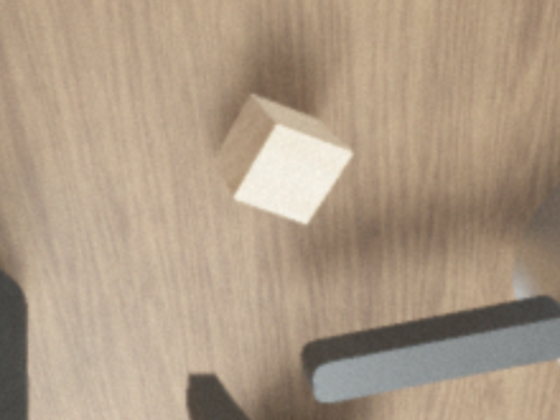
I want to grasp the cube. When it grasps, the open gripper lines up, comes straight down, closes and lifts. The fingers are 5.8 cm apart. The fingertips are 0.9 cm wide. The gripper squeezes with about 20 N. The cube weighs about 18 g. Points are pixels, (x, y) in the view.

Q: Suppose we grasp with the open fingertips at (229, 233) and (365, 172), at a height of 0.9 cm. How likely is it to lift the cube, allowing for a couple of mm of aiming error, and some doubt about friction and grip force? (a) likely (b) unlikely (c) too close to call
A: b
